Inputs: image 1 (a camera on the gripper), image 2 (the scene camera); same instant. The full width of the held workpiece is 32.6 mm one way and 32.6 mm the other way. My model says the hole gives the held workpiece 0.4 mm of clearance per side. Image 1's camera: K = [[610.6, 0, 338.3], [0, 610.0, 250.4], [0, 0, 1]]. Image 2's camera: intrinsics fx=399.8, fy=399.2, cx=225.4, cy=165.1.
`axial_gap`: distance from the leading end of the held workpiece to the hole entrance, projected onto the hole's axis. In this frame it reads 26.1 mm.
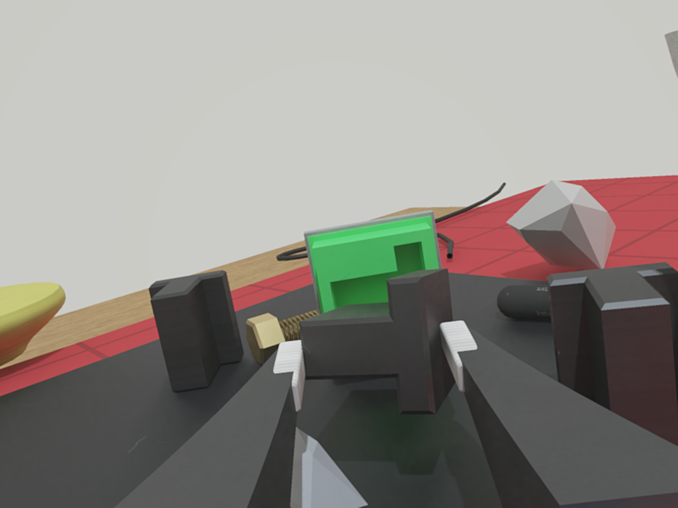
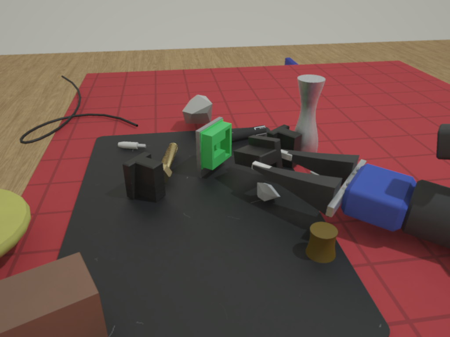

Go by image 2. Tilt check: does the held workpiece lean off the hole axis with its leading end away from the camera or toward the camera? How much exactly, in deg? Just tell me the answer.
Away, 20°
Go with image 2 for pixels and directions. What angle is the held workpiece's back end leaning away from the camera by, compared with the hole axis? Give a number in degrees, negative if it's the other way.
-20
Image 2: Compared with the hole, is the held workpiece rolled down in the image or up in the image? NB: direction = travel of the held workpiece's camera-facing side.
Up
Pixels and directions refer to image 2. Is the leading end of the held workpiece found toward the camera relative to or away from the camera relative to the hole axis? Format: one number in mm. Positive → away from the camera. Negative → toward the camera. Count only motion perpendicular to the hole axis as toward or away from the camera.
5
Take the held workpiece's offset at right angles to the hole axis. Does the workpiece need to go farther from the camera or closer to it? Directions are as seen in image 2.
Closer to the camera, by 5 mm.
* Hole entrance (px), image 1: (380, 295)
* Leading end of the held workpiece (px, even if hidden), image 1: (400, 325)
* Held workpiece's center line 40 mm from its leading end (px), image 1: (363, 348)
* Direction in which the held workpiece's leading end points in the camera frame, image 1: [0.32, -0.03, 0.95]
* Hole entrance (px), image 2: (222, 146)
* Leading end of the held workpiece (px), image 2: (244, 152)
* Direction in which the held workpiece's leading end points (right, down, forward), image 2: [-0.66, -0.16, 0.74]
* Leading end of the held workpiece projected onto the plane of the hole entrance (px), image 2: (224, 147)
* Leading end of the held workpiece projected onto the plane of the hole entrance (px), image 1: (394, 301)
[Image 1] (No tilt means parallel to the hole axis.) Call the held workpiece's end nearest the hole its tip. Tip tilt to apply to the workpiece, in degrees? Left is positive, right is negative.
+15°
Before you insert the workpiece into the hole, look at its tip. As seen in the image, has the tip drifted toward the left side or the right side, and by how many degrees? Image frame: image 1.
The right side, 15 degrees
